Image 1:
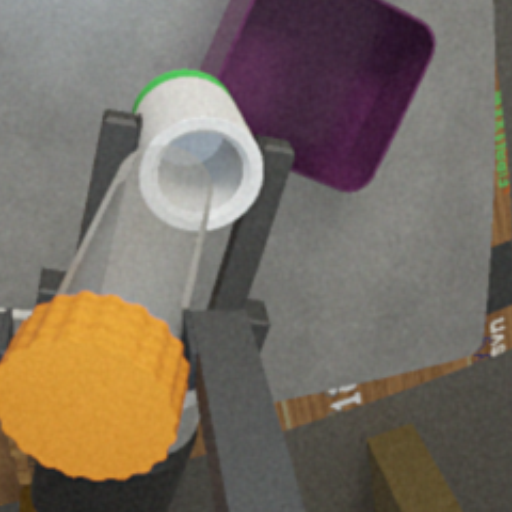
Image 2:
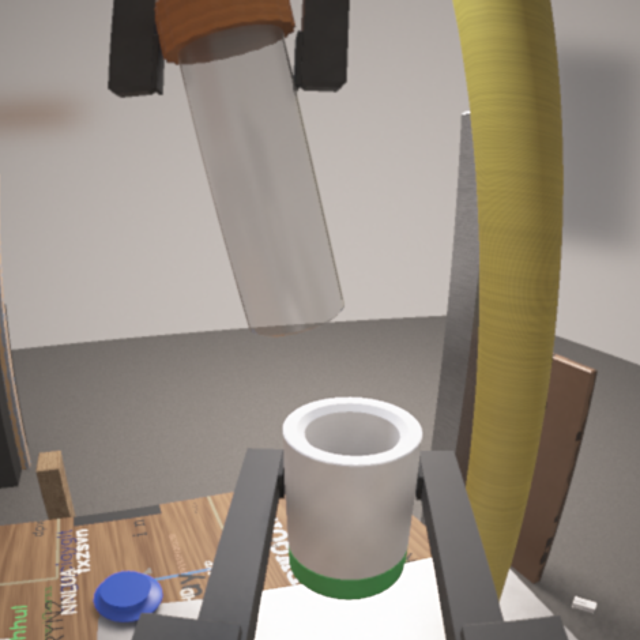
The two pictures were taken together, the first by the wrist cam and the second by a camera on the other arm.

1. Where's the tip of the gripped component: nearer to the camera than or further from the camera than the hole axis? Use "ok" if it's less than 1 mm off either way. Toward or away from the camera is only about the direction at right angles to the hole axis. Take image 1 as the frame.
Nearer
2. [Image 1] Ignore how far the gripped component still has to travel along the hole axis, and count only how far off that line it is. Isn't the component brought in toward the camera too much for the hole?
Yes
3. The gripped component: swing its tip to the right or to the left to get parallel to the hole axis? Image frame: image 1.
Left
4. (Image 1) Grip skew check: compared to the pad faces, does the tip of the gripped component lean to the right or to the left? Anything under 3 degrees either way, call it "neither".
Right
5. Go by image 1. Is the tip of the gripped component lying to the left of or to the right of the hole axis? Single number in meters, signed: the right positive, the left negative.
-0.011
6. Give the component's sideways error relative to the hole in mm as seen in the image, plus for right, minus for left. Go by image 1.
-11 mm
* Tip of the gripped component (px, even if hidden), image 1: [164, 188]
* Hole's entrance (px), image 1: [201, 176]
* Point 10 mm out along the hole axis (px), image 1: [206, 190]
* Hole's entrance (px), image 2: [352, 427]
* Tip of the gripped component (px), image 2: [297, 318]
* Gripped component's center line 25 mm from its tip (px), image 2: [274, 227]
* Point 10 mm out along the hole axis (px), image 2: [354, 394]
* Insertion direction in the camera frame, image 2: [-0.03, 0.93, 0.37]
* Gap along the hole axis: 0.029 m
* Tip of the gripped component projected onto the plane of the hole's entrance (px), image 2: [298, 414]
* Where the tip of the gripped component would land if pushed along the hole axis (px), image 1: [156, 148]
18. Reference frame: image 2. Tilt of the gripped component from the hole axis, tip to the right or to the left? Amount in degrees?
Right, 13.7 degrees
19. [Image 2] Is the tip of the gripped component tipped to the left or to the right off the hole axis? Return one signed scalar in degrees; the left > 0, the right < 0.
-13.7
